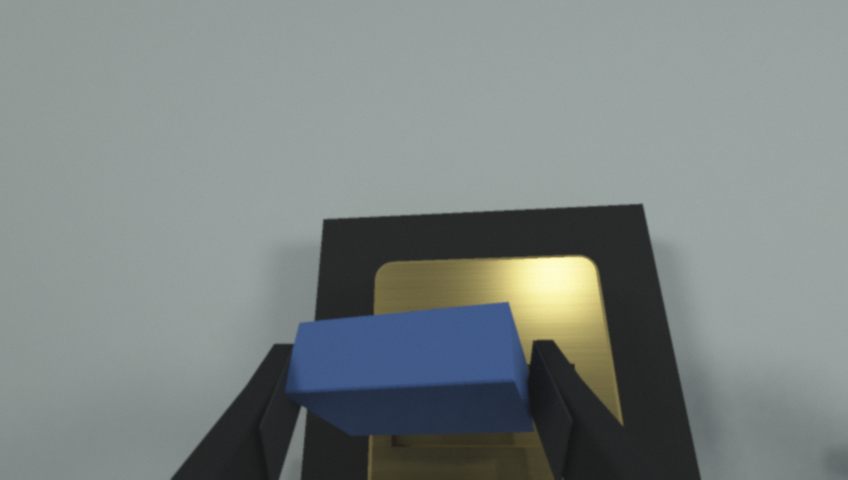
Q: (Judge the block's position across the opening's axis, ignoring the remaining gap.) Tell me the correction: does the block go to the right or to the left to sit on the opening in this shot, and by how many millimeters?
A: To the right, 14.7 millimeters
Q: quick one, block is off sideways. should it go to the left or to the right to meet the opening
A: to the right
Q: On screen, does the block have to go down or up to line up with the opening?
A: Down
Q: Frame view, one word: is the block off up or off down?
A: up
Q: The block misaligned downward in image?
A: No
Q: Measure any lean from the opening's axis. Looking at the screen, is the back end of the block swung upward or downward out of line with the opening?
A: upward
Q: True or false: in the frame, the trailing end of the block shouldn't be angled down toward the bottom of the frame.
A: False
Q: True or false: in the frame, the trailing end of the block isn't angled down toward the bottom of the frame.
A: True
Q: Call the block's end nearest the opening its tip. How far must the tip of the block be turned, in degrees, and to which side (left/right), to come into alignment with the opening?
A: 11 degrees, left
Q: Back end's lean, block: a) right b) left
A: b
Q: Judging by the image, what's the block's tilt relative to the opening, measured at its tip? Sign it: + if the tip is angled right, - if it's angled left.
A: 11°
